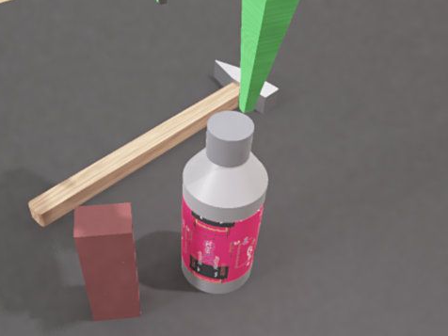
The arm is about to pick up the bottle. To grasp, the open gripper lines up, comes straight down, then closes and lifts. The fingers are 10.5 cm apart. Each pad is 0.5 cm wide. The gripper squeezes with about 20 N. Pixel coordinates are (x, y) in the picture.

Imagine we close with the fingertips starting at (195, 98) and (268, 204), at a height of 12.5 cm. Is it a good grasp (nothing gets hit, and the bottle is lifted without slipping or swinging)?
Yes.
